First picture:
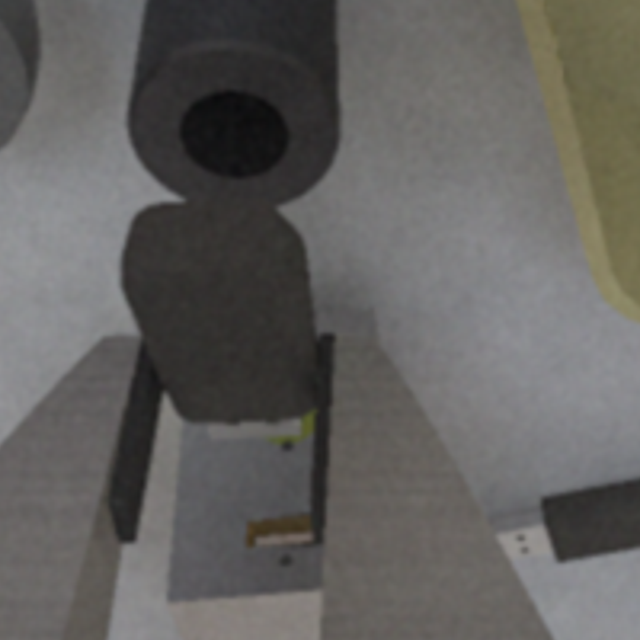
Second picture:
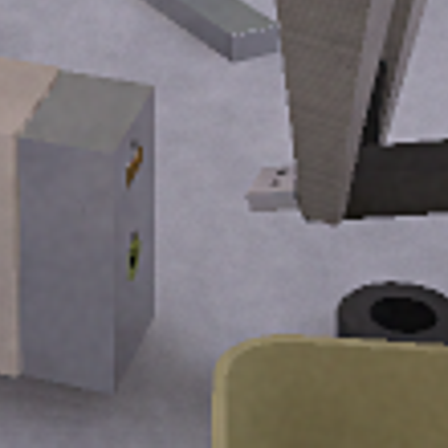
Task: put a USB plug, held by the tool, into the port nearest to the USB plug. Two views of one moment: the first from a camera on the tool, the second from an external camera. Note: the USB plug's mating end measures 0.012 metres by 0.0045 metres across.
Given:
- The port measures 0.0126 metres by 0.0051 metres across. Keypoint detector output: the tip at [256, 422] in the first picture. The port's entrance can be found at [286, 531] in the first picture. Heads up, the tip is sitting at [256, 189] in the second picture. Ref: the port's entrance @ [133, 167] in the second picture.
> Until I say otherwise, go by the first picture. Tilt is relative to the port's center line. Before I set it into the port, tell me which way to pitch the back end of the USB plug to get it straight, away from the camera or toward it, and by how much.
Away from the camera by 18°

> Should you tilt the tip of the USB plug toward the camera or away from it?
toward

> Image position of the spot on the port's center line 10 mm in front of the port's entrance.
[276, 493]

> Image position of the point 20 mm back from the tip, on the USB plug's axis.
[239, 361]

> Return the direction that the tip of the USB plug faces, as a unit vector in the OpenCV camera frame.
[0.00, 0.39, 0.92]

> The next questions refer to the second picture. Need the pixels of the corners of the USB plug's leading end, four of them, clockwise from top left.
[262, 166], [267, 186], [251, 213], [245, 193]

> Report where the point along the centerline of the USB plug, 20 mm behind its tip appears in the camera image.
[346, 183]

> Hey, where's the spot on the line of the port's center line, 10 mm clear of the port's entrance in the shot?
[178, 175]

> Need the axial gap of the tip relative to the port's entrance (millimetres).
26.8

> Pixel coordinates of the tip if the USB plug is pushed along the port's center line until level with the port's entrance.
[133, 167]

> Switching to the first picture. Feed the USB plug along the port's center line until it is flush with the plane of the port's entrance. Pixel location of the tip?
[286, 530]

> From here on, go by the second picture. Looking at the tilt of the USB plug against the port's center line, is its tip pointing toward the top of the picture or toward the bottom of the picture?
Down

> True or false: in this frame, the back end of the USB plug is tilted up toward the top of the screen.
True

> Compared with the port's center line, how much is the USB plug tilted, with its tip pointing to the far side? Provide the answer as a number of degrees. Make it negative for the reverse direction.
12

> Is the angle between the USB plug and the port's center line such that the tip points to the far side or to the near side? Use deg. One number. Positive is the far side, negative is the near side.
12
